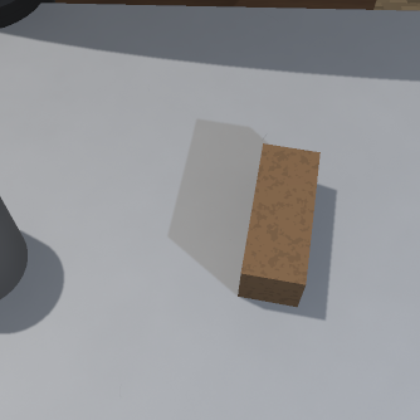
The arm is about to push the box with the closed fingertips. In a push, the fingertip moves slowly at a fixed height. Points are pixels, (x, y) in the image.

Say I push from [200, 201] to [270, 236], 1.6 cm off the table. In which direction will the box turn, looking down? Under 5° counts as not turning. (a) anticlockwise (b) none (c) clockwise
a
